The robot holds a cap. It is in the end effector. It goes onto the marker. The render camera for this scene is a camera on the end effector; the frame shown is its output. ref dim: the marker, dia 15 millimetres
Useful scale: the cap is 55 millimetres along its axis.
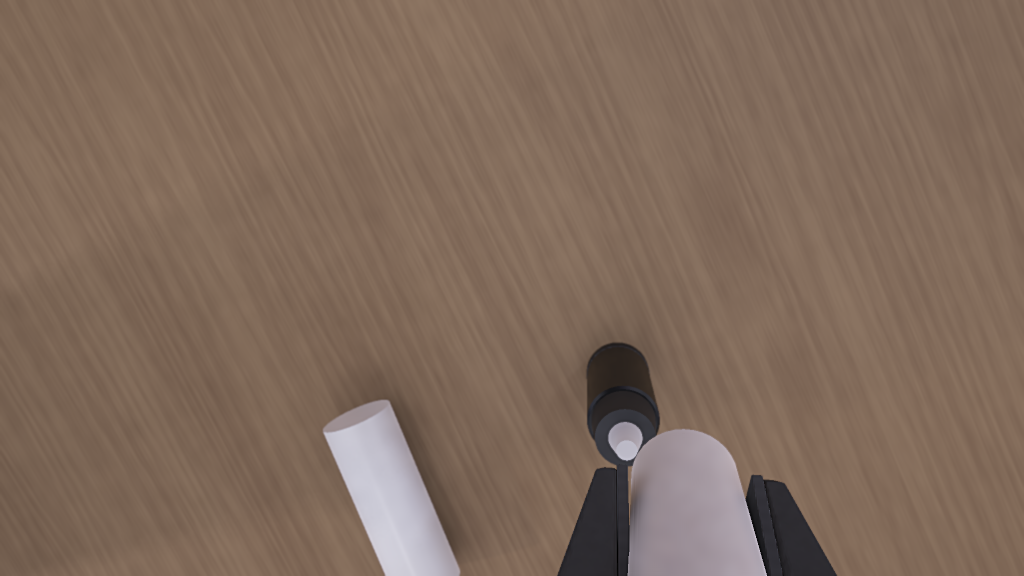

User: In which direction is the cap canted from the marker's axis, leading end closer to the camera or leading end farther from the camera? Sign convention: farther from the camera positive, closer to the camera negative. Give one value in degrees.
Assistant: 1
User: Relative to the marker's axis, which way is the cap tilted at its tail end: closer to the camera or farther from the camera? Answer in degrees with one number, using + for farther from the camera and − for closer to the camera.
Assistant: -1
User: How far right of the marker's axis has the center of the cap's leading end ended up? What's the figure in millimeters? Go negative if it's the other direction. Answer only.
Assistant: 10.1
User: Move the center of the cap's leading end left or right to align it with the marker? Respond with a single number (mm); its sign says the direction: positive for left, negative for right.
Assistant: 10.1
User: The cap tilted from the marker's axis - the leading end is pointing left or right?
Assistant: Right
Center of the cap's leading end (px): (684, 478)
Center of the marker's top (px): (626, 450)
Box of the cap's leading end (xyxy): [631, 429, 737, 526]
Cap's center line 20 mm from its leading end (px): (690, 528)
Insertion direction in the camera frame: [0.09, -0.19, 0.98]
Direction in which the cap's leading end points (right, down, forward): [0.16, -0.17, 0.97]
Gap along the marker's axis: 17.2 mm
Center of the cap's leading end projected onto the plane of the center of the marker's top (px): (674, 443)
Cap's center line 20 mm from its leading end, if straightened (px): (698, 530)
